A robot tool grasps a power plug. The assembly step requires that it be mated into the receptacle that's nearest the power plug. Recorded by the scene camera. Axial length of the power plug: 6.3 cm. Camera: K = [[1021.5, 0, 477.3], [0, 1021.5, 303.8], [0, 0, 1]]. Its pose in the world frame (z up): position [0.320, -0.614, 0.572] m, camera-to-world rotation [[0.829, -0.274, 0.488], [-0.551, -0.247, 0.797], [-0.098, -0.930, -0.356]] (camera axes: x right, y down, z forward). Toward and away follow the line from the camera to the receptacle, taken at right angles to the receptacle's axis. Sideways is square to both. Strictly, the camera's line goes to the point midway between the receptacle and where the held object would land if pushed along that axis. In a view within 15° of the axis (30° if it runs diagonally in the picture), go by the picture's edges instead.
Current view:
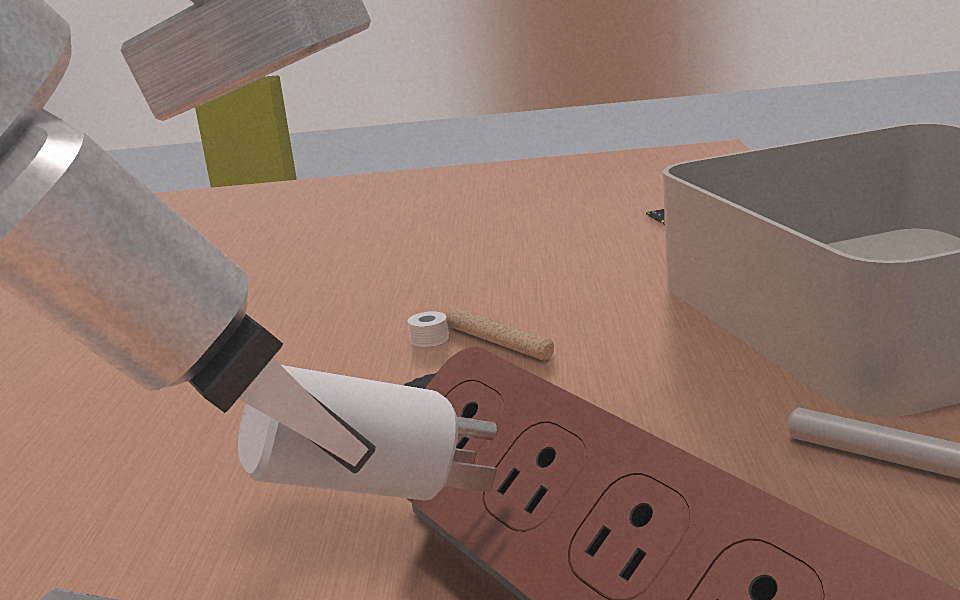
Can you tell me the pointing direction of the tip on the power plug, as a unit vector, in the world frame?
[0.89, -0.17, -0.42]
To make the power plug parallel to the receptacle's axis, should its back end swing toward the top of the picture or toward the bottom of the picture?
up
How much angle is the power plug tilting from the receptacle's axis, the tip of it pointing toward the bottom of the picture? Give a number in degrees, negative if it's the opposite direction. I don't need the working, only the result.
-28
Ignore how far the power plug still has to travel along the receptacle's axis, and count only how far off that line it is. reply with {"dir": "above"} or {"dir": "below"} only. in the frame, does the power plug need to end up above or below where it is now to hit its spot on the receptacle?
{"dir": "above"}
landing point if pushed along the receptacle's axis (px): [523, 482]
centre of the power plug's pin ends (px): [488, 452]
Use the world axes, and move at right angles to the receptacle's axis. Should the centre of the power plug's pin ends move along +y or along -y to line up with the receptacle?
-y
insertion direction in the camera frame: [0.58, 0.57, 0.58]
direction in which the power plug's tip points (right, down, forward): [0.87, 0.19, 0.45]
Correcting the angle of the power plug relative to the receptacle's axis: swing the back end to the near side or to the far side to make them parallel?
near side
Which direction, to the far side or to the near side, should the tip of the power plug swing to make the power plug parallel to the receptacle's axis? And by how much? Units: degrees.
far side, 9°
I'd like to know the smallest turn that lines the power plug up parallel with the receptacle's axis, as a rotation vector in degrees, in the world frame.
[8, 27, 6]
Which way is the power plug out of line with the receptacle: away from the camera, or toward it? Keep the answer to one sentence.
It is out of line away from the camera.
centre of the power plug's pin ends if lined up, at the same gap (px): [498, 445]
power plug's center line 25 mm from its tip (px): [401, 440]
